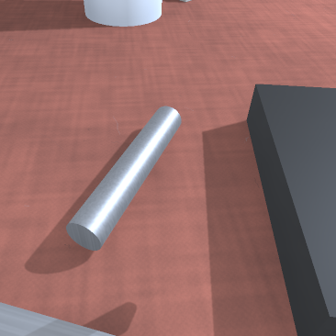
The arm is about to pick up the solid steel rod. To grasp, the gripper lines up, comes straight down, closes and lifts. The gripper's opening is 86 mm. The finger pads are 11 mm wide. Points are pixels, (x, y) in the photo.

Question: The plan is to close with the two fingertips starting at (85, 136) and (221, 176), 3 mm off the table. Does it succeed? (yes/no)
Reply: yes
